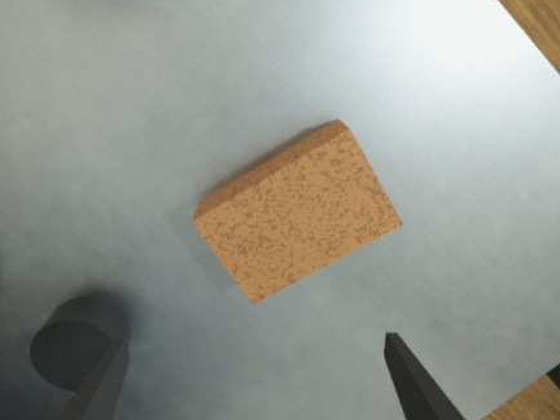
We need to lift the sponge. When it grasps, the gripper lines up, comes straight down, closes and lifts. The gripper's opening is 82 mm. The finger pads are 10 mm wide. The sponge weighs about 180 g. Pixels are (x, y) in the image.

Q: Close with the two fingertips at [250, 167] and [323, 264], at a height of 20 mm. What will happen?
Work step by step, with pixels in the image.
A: Way in: clear.
The fingers overlap it by 10 mm from their tips.
Width at the pads: 69 mm
Once gripped, the pads press on it head-on.
Weight: about 180 g
Center of mass: [295, 212], 5 mm horizontally from the middle of where it's gripped
The pads can hold that.
Answer: It's held firmly, and lifts cleanly.
